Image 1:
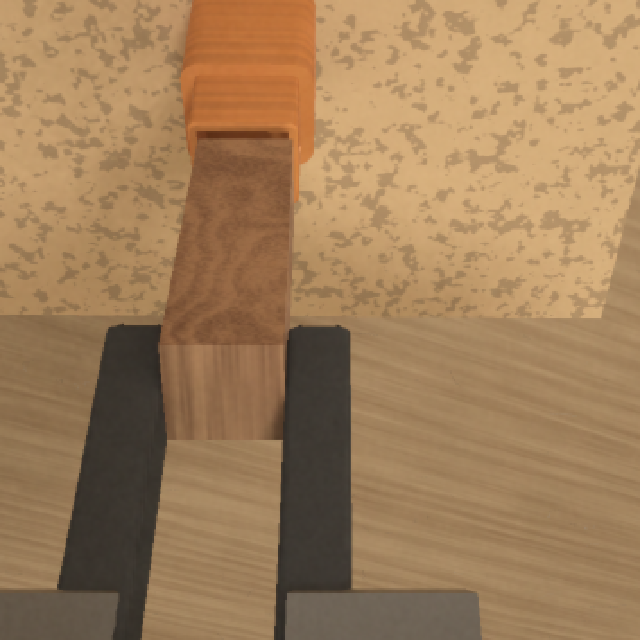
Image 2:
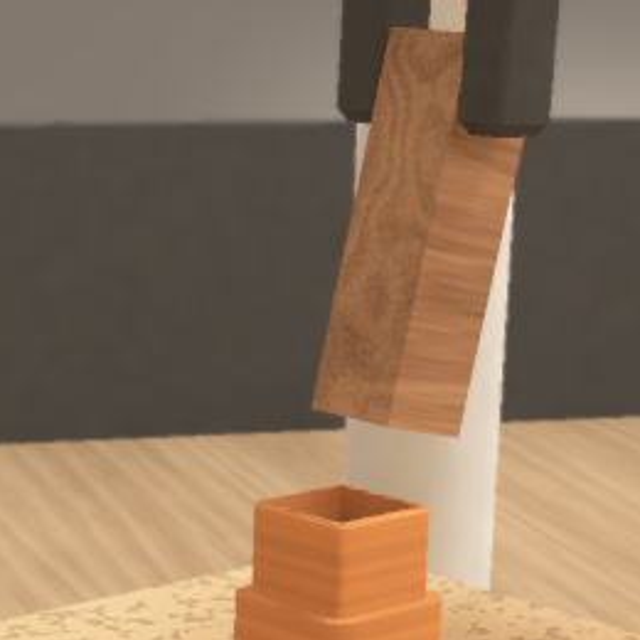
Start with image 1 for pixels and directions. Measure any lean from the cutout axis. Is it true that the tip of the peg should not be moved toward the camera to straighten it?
No

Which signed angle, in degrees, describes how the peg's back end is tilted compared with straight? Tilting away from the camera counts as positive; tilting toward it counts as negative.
-13.2°

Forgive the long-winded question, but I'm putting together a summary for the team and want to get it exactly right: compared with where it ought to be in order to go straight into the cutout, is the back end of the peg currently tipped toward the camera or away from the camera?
Toward

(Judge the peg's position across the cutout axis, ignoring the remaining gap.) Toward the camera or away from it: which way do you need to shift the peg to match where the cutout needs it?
Away

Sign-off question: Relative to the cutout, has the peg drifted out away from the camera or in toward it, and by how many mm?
In toward the camera, 6 mm
